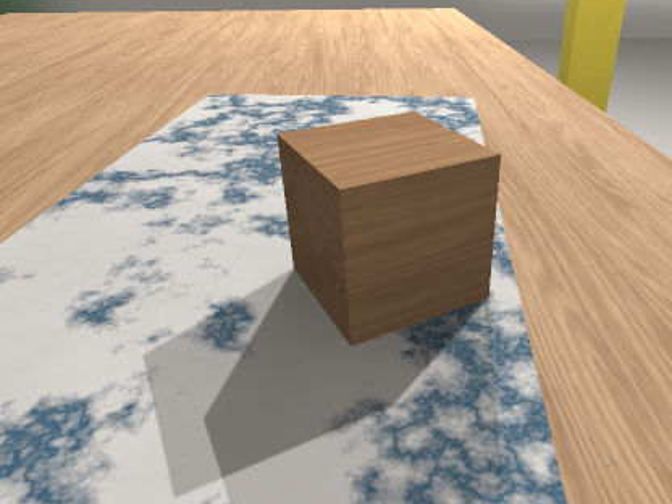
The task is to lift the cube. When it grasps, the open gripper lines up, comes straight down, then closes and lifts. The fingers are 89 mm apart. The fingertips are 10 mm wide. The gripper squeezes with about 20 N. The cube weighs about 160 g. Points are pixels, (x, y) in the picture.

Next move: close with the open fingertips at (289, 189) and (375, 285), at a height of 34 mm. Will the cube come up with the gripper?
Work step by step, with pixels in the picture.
Way in: clear.
The fingers overlap it by 31 mm from their tips.
Width at the pads: 63 mm
Once gripped, the pads press on it head-on.
Weight: about 160 g
Center of mass: (385, 217), 26 mm horizontally from the middle of where it's gripped
The pads can hold that.
Answer: Yes.
